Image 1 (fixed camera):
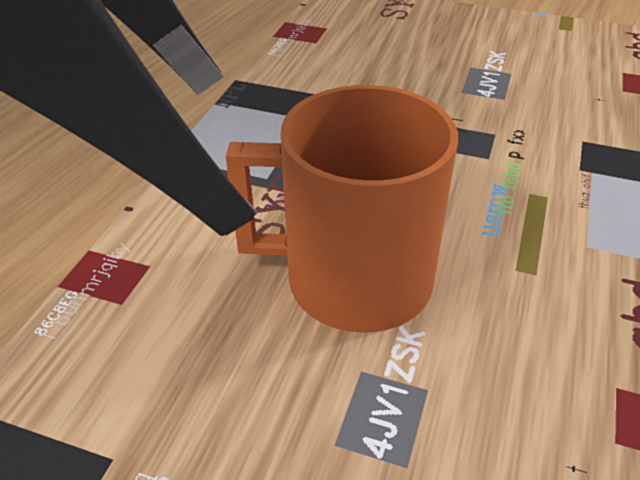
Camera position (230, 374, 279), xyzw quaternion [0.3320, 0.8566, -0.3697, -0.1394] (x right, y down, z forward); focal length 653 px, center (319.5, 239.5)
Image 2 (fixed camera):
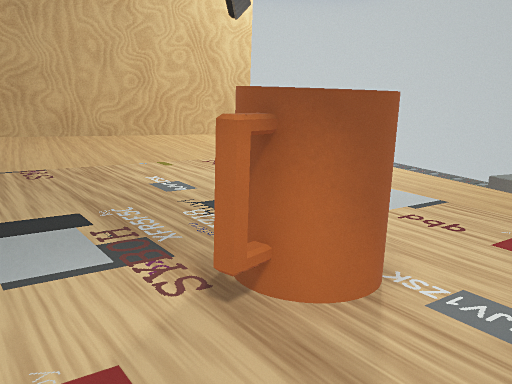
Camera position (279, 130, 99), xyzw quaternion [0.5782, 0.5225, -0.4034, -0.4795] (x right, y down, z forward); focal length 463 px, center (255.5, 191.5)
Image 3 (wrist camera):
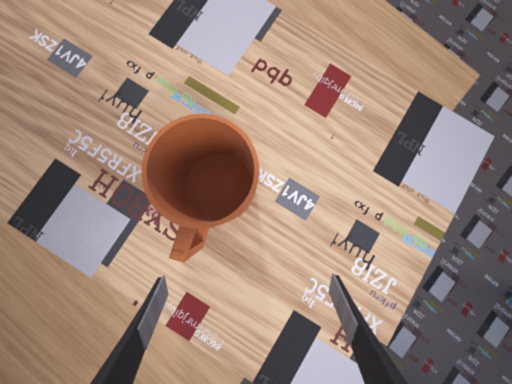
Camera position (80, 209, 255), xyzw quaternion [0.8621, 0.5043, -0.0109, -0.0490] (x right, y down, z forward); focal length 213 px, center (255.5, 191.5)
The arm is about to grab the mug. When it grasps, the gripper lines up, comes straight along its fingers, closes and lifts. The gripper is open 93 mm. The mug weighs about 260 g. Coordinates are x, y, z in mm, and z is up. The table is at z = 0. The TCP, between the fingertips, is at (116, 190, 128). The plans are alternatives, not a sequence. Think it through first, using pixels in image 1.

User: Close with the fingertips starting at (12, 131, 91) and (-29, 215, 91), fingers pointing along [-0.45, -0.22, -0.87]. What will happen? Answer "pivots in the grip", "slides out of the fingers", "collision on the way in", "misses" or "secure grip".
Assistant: Open fingertips: (319, 83) and (484, 116)
Their height above the table: 91 mm
Way in: clear.
The fingers overlap it by 17 mm from their tips.
They meet a corner or a slope.
That's too steep for friction to hold.
Answer: slides out of the fingers

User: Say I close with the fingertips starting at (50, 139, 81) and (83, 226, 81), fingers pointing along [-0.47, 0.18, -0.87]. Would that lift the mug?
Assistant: Open fingertips: (275, 128) and (344, 239)
Their height above the table: 81 mm
Way in: clear.
The fingers overlap it by 22 mm from their tips.
Width at the pads: 65 mm
Once gripped, the pads press on it head-on.
Weight: about 260 g
Center of mass: (352, 220)
The pads can hold that.
Answer: Yes.

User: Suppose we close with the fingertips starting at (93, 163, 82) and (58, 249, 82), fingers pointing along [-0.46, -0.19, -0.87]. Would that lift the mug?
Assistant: Open fingertips: (238, 181) and (421, 237)
Their height above the table: 82 mm
Way in: clear.
The fingers overlap it by 16 mm from their tips.
They meet a corner or a slope.
That's too steep for friction to hold.
Answer: No

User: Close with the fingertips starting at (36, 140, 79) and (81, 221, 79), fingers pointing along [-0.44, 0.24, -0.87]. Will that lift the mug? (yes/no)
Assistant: Open fingertips: (297, 123) and (338, 236)
Their height above the table: 79 mm
Way in: clear.
The fingers overlap it by 27 mm from their tips.
Width at the pads: 73 mm
Once gripped, the pads press on it about 30° from head-on.
Weight: about 260 g
Center of mass: (352, 220)
The pads can hold that.
Answer: yes

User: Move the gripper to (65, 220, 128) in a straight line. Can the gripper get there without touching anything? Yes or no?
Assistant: Path of the gripper's tip: (223, 145) to (368, 127)
Height above the table: 128 mm to 128 mm
Nothing is in the way.
Answer: Yes
